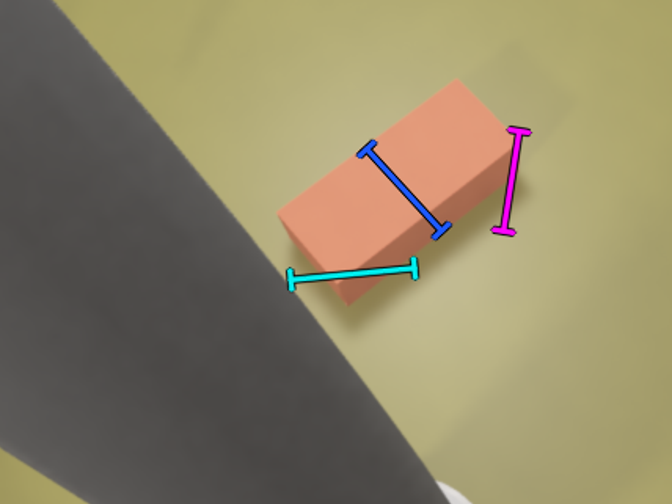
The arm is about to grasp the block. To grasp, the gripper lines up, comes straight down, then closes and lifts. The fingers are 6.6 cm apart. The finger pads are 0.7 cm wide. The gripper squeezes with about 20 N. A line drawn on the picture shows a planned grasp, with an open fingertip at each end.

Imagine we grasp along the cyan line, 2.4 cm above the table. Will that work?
No
